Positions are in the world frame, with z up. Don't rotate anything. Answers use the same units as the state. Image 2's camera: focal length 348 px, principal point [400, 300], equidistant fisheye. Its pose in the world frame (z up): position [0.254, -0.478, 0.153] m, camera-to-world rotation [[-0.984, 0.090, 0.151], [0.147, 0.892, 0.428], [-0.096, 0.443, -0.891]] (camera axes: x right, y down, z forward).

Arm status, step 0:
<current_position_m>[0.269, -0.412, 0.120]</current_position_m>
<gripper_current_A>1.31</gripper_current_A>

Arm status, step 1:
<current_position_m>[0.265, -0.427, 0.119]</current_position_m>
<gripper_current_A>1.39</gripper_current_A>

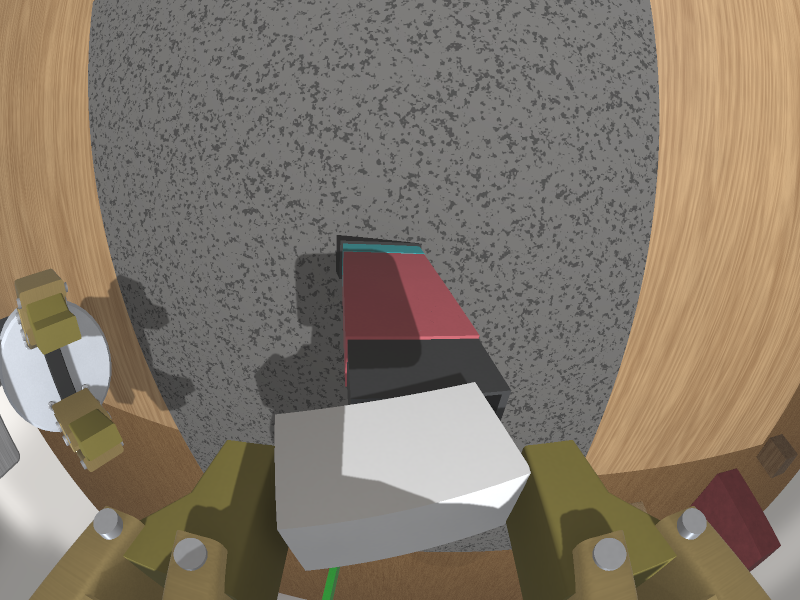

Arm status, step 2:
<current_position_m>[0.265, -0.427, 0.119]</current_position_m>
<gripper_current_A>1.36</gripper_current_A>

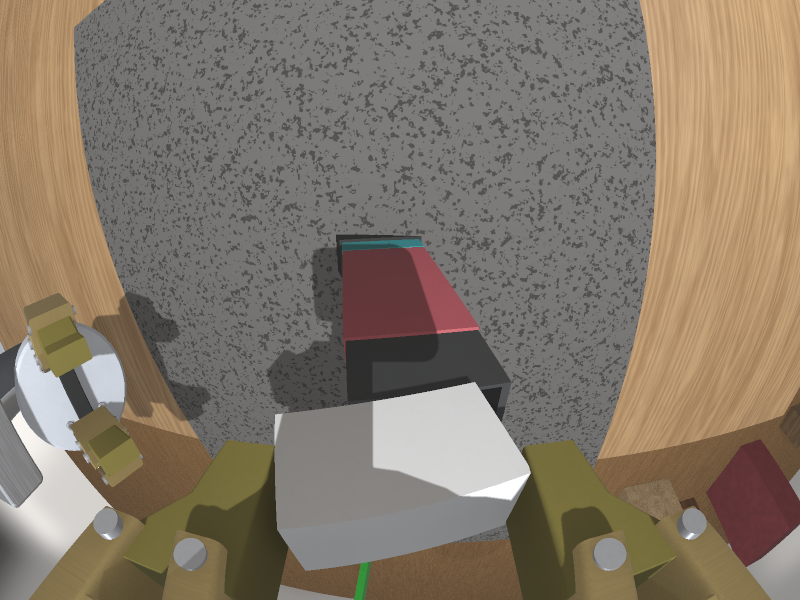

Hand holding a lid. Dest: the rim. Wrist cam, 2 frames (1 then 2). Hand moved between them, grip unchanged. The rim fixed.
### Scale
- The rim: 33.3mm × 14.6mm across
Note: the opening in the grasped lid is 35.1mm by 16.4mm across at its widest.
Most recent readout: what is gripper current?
1.36 A
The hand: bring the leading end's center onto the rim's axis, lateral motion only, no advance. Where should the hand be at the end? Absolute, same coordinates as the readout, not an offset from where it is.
[0.255, -0.425, 0.116]
